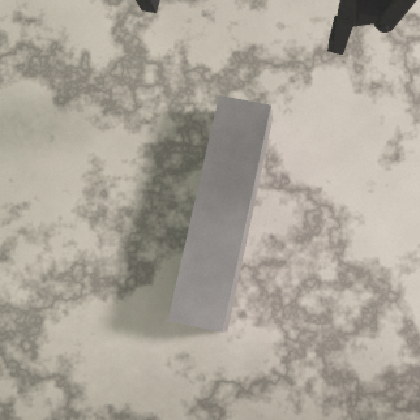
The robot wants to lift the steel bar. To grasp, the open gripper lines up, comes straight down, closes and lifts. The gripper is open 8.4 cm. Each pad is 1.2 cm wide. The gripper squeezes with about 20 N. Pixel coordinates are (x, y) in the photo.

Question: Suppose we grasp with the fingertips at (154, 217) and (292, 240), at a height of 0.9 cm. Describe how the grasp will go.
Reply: It's held firmly, and lifts cleanly.
